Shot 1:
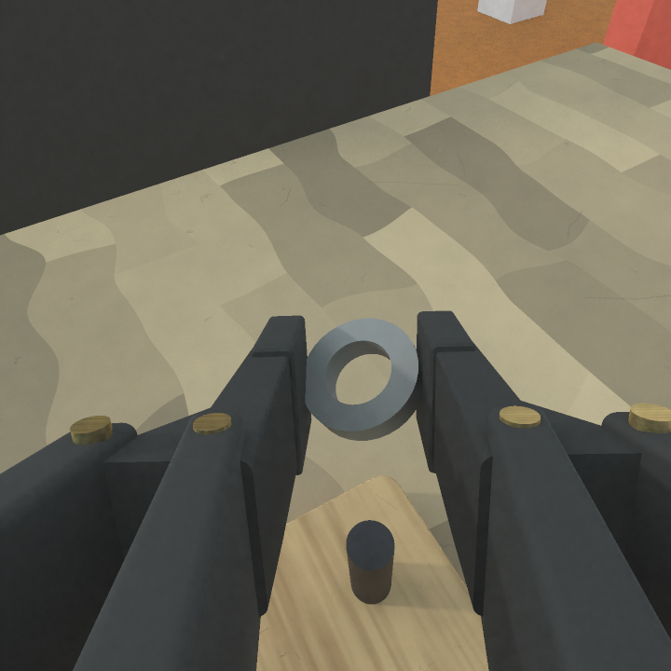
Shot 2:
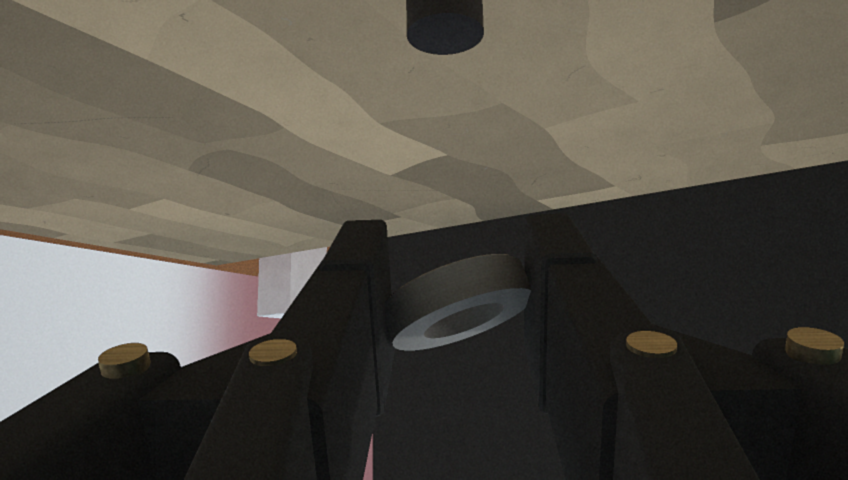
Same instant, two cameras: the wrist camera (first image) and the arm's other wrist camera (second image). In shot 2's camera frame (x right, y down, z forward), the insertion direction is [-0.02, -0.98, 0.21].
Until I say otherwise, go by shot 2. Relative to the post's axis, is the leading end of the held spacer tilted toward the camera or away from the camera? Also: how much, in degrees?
10° away

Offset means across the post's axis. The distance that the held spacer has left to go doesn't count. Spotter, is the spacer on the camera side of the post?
No

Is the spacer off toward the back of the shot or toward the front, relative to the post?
Toward the back

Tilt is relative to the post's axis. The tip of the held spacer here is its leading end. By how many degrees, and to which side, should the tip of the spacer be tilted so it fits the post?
18° to the right

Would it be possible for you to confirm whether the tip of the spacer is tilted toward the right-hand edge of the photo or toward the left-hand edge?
It is tilted toward the left-hand edge.
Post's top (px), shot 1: (370, 544)
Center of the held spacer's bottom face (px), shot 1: (367, 383)
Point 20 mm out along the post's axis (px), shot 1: (369, 512)
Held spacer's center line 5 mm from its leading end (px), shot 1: (359, 374)
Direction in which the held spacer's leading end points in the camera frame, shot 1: [0.36, 0.48, 0.80]
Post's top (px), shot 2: (445, 35)
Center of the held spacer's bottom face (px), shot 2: (451, 288)
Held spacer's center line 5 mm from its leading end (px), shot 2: (461, 313)
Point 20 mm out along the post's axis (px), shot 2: (448, 159)
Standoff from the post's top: 35.9 mm
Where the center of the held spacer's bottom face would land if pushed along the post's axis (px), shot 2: (446, 99)
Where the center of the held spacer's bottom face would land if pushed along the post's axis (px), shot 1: (368, 460)
